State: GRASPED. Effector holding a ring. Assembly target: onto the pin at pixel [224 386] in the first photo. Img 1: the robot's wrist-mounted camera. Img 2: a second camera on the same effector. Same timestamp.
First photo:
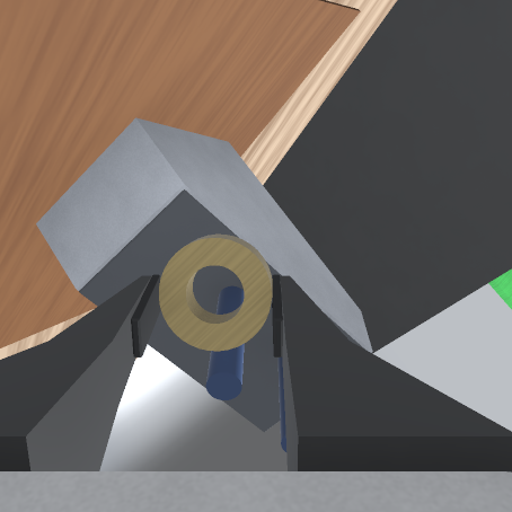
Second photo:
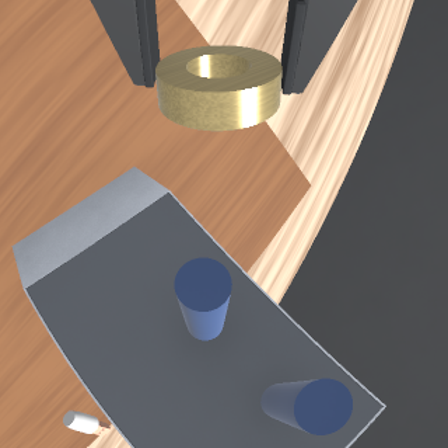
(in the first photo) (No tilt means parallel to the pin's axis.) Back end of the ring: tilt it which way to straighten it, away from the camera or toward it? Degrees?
Away from the camera, 21°
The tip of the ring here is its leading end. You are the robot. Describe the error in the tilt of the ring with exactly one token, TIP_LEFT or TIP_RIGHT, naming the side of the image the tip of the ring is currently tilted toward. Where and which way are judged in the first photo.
TIP_RIGHT
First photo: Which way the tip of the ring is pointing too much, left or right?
It points too much to the right.
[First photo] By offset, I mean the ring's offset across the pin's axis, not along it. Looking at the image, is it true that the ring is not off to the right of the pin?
Yes
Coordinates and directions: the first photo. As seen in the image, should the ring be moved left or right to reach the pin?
Right
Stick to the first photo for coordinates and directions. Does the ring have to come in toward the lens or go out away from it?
out
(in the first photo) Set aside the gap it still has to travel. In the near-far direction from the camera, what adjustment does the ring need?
Move it farther from the camera.
